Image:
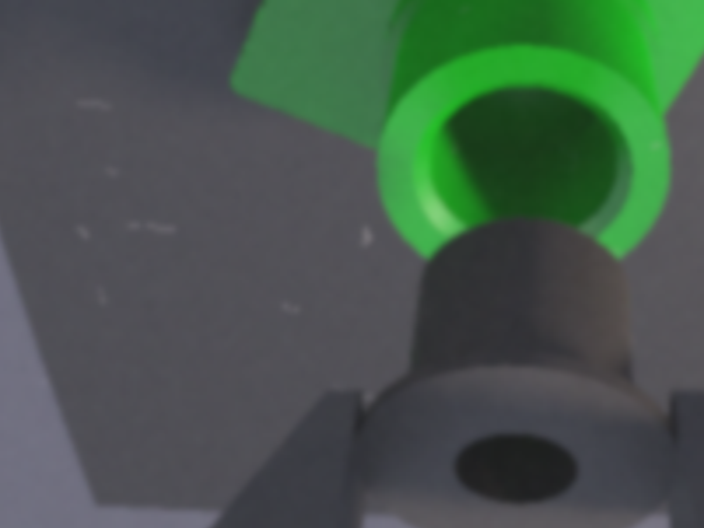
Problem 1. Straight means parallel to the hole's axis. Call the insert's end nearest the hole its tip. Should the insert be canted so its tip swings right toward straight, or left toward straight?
Left

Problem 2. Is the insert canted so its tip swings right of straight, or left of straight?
Right

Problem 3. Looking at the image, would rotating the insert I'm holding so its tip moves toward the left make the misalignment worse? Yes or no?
No

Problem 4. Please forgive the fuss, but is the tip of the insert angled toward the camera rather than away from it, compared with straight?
Yes

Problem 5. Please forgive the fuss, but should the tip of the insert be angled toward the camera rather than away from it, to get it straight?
No

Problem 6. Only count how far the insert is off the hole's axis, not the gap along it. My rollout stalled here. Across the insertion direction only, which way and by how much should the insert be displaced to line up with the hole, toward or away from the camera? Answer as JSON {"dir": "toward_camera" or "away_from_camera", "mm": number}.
{"dir": "toward_camera", "mm": 1.2}

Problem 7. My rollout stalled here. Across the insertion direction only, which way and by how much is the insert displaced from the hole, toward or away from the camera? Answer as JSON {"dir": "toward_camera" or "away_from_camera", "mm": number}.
{"dir": "away_from_camera", "mm": 1.2}
